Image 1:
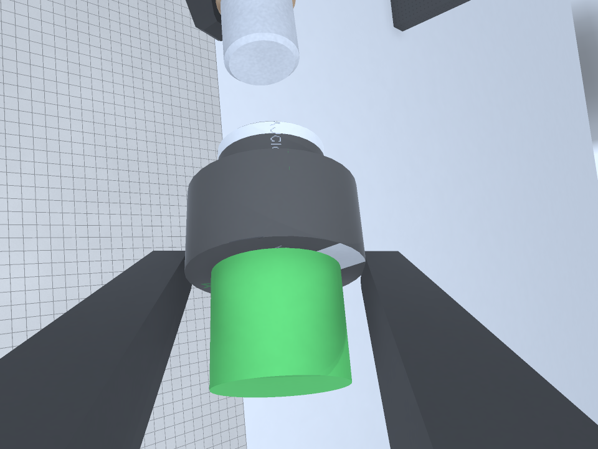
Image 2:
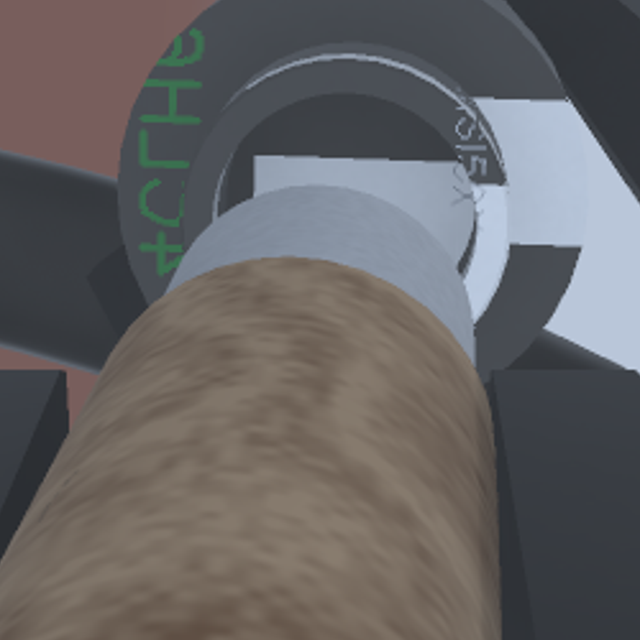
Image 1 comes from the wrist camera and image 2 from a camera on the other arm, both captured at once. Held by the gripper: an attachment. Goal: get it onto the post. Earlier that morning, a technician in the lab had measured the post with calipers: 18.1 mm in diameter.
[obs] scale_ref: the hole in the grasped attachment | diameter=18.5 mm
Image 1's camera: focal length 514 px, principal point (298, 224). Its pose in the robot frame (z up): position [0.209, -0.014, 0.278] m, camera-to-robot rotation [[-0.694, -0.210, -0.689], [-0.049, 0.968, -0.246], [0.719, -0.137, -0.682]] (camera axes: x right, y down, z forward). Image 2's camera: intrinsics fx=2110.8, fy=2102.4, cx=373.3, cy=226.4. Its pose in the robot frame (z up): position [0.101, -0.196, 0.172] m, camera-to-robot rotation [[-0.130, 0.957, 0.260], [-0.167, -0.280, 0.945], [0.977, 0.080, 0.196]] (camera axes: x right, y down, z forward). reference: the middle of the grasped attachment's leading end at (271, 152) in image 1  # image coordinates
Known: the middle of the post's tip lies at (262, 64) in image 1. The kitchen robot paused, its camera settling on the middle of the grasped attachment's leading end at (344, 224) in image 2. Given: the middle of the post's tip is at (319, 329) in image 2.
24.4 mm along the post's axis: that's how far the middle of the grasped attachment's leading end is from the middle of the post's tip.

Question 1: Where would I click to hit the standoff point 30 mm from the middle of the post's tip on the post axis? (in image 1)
(273, 175)
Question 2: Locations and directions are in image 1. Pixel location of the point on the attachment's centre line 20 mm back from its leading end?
(274, 235)
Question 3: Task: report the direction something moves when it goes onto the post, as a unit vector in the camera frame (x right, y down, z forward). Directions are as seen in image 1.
[-0.11, -0.92, 0.39]
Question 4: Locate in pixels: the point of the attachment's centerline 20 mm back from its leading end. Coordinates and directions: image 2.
(357, 175)
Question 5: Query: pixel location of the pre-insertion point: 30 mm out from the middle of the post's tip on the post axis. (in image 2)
(348, 204)
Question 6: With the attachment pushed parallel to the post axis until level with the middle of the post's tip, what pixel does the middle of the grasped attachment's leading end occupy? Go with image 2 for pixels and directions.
(320, 330)
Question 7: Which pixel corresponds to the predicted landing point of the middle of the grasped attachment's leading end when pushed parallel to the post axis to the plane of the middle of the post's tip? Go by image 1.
(262, 64)
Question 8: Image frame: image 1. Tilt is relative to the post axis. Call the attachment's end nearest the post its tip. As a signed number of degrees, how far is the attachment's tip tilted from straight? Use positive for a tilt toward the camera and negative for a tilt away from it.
-2.7°
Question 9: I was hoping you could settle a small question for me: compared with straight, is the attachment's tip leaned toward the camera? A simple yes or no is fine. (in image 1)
No
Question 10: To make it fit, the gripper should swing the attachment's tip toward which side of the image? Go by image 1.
Left
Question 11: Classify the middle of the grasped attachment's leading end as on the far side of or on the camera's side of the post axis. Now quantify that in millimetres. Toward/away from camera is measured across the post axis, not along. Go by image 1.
0.0 mm
